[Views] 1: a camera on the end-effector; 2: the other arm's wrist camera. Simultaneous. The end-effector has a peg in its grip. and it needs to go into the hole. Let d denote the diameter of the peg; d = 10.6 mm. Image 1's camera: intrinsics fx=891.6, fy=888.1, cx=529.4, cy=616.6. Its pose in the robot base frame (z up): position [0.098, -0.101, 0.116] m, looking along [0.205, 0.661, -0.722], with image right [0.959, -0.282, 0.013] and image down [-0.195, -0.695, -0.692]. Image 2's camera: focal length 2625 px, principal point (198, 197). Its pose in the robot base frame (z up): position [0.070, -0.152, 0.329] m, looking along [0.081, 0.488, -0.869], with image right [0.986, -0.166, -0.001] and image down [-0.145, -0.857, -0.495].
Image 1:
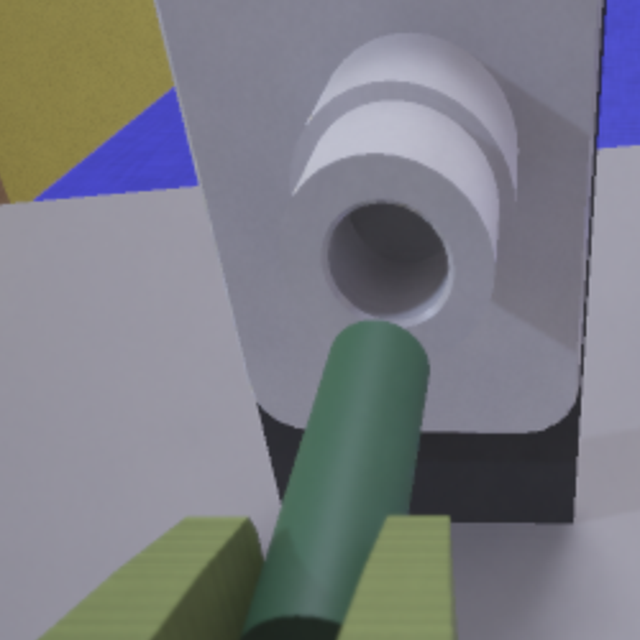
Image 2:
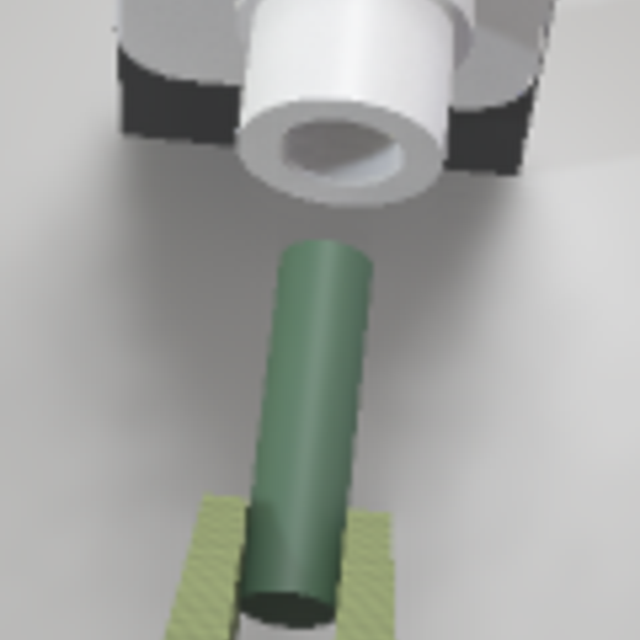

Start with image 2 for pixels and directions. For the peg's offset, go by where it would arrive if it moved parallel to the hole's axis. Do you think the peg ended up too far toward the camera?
No
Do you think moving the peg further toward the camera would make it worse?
No
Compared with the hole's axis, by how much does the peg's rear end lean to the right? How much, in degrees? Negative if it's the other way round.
0
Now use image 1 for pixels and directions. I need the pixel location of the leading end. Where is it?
(379, 366)
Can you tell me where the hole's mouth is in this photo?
(388, 267)
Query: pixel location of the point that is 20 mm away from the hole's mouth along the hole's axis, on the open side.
(363, 361)
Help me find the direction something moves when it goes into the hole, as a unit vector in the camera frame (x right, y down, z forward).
[0.00, -0.72, 0.69]
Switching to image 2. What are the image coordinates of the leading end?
(326, 263)
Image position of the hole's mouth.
(339, 153)
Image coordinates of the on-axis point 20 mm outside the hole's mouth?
(322, 309)
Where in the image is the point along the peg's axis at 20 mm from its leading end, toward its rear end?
(308, 423)
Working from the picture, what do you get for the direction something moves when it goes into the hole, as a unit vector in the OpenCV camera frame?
[0.12, -0.86, 0.49]
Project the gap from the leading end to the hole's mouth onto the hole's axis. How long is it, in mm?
11.2 mm
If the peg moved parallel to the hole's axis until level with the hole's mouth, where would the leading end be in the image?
(335, 178)
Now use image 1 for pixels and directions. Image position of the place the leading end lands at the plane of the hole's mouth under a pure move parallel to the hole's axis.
(391, 315)
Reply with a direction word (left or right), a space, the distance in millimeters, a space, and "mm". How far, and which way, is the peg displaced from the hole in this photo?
right 1.6 mm
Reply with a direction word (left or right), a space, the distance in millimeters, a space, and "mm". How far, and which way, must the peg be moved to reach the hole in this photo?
left 1.6 mm
